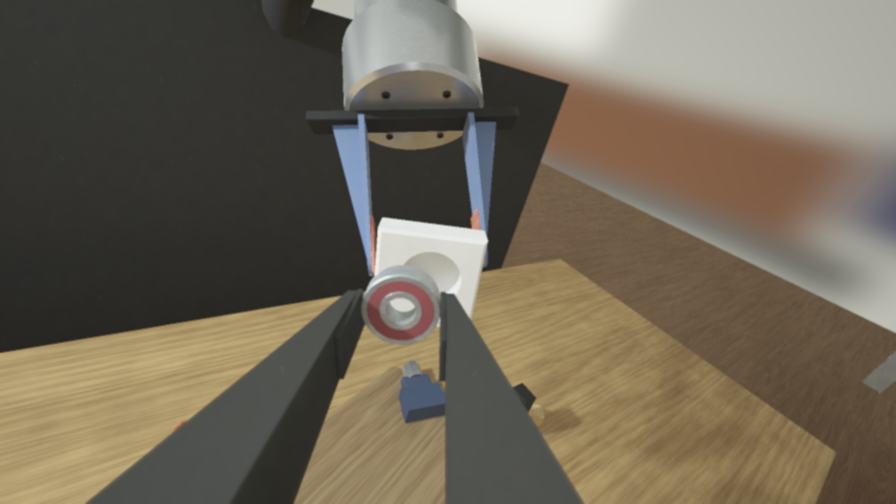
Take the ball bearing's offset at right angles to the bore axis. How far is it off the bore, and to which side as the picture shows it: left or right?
11.6 mm to the left

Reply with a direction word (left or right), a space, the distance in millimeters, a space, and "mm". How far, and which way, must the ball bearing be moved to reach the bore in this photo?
right 11.6 mm

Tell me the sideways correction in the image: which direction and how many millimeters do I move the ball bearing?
Right, 11.6 mm

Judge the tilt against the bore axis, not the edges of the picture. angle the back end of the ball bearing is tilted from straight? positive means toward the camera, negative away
+4°

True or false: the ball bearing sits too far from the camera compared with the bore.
False

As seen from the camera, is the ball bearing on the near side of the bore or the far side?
near
